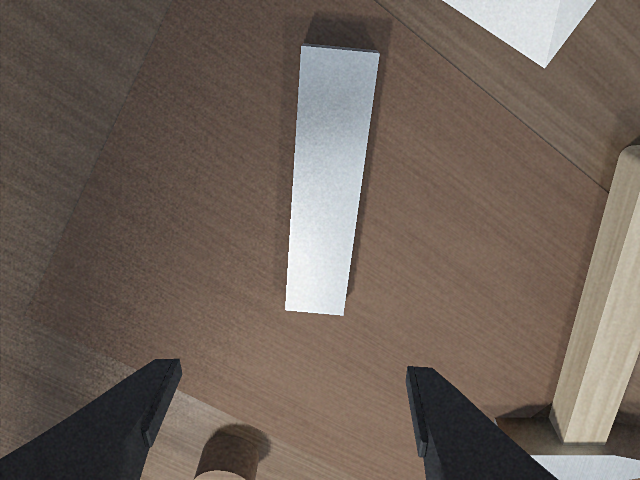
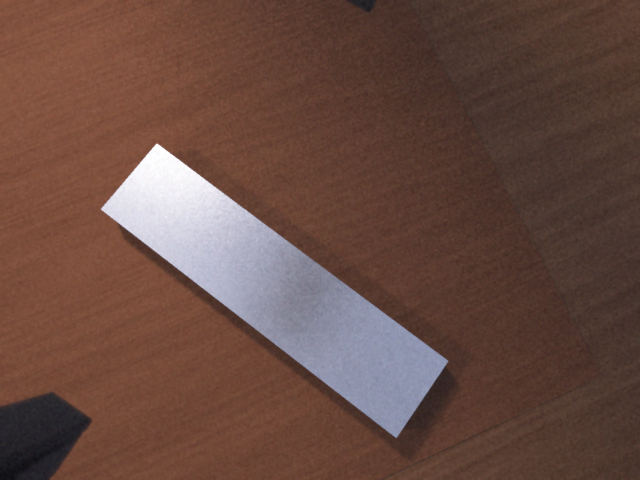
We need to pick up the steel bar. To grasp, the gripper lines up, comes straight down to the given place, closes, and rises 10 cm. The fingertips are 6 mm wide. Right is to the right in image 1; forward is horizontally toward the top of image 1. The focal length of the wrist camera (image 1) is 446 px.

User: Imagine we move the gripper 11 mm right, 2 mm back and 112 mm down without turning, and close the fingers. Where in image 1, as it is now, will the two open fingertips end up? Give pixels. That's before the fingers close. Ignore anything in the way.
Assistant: (277, 203) and (399, 205)

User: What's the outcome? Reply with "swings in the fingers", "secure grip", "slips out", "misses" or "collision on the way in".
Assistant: misses

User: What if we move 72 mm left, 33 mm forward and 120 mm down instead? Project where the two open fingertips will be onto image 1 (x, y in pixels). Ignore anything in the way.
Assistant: (100, 125) and (224, 127)

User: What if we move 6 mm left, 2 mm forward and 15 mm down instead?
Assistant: (177, 322) and (380, 328)

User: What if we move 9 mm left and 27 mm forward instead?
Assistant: (128, 279) and (379, 285)

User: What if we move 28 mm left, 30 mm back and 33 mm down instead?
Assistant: (145, 358) and (308, 363)
